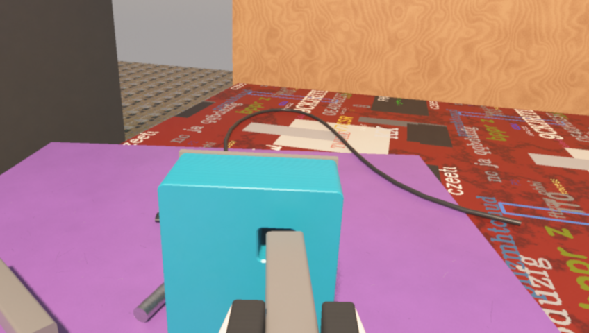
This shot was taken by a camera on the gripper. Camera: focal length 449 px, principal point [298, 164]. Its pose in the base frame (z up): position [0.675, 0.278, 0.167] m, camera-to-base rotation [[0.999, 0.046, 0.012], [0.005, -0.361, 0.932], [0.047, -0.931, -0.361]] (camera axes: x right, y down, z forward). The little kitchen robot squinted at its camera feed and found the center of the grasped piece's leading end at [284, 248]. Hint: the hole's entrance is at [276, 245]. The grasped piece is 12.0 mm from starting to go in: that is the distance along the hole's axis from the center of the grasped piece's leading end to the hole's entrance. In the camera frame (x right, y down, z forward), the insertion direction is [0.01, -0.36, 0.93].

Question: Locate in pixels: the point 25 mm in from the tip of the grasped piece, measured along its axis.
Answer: [287, 283]

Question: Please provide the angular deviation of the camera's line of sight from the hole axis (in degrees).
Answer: 32

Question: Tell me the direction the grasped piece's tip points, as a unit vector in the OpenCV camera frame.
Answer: [-0.06, -0.33, 0.94]

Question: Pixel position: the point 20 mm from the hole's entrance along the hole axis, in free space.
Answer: [273, 272]

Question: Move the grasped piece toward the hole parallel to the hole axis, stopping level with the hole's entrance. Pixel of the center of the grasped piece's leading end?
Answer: [285, 233]

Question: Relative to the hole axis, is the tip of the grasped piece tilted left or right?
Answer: left

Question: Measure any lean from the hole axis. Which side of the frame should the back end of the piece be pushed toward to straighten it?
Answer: Left

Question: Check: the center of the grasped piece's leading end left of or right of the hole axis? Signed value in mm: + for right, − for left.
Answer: 3.6

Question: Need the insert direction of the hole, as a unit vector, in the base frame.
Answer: [0.00, 1.00, 0.00]

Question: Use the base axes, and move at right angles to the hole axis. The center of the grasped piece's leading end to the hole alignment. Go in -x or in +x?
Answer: -x

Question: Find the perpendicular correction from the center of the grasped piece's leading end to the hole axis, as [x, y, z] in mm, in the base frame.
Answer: [-3.9, 0.0, -6.4]

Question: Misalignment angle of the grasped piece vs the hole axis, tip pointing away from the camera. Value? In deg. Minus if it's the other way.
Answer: 2

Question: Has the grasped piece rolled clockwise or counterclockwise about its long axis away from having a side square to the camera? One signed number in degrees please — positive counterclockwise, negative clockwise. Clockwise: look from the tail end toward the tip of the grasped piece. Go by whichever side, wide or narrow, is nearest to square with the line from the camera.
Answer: -4

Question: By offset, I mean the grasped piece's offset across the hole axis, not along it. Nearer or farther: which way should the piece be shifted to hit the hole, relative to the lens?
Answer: Farther

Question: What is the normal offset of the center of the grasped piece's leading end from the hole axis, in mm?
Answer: 7.5
